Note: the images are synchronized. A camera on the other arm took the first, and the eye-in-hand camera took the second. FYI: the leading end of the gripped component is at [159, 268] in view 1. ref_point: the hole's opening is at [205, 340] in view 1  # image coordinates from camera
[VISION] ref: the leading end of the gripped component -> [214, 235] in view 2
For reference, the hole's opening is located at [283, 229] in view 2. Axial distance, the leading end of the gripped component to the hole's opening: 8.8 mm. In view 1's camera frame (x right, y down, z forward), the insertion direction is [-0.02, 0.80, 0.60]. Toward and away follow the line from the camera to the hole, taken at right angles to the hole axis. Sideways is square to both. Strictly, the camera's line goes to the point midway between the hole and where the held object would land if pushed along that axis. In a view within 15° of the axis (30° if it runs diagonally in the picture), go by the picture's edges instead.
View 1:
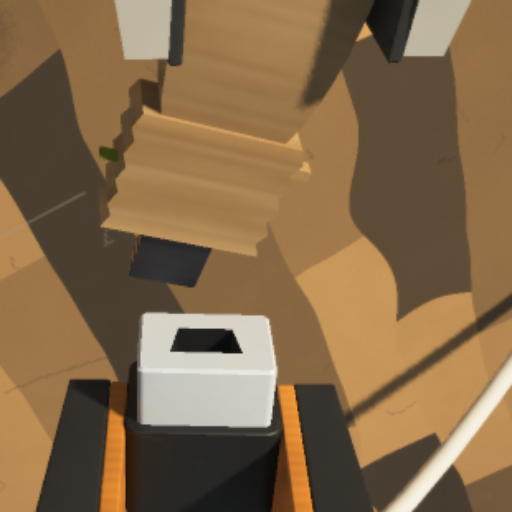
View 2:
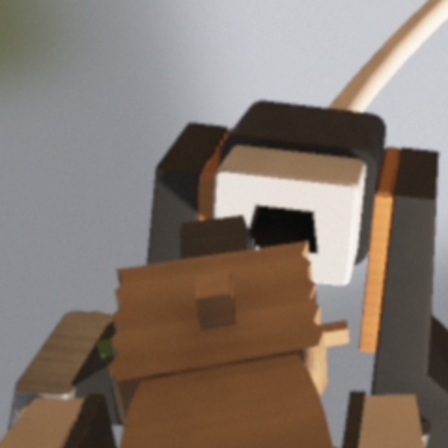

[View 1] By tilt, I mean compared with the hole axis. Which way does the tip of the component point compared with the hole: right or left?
Left
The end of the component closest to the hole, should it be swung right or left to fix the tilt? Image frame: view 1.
It should be swung right.
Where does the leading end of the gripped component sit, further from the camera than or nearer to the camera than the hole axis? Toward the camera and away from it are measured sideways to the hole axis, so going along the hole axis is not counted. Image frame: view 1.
Further
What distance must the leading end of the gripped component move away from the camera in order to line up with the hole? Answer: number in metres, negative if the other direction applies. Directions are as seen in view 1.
-0.0023
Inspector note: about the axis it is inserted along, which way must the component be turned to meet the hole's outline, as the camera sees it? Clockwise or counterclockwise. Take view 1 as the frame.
clockwise
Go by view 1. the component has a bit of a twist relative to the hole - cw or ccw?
ccw
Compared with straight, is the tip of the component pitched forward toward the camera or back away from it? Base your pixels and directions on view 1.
The tip is pitched back away from the camera.
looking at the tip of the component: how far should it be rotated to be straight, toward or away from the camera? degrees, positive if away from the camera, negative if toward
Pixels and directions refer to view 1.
-12.9°
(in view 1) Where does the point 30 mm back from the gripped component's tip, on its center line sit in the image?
[250, 44]
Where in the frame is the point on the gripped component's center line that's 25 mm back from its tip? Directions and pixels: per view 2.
[225, 413]
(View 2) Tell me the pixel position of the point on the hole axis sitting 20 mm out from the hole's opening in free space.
[246, 312]
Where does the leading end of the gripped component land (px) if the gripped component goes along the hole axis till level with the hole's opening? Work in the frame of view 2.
[233, 204]
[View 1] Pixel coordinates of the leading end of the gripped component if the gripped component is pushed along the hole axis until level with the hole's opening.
[158, 329]
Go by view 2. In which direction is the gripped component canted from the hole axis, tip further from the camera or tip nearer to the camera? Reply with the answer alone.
Nearer
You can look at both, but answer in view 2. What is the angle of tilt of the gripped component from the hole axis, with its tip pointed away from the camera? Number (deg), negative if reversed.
-6.3
